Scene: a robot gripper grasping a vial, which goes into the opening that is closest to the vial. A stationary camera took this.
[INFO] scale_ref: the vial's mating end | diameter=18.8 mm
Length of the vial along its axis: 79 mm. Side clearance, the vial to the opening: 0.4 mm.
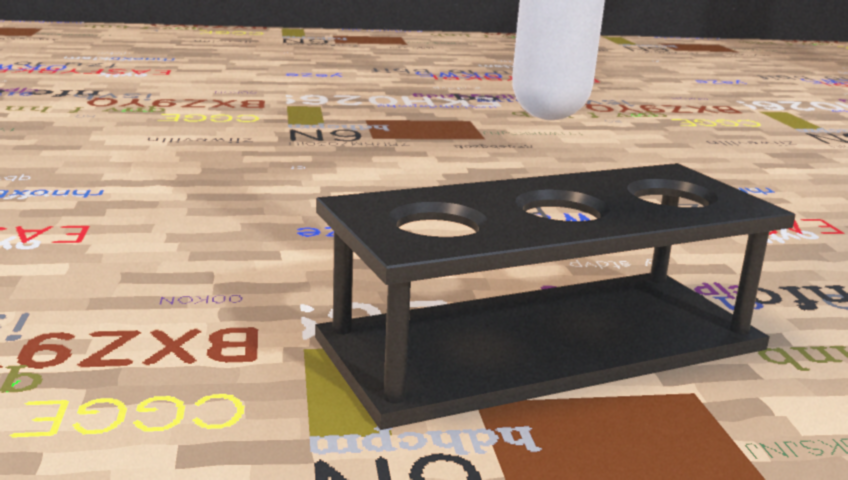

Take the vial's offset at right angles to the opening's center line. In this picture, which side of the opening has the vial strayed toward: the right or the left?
It has strayed toward the left.
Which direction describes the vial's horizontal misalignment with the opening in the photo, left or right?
Left
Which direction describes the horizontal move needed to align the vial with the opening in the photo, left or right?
Right
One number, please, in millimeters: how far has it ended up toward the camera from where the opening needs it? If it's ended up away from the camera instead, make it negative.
+5.6 mm
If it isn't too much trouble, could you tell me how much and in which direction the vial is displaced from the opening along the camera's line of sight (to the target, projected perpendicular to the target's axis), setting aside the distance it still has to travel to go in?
5.6 mm toward the camera
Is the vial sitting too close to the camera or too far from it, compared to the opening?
Too close
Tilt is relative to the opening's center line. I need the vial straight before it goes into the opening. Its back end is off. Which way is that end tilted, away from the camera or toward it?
Toward the camera.
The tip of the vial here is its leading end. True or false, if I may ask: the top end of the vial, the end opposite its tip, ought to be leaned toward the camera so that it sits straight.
False
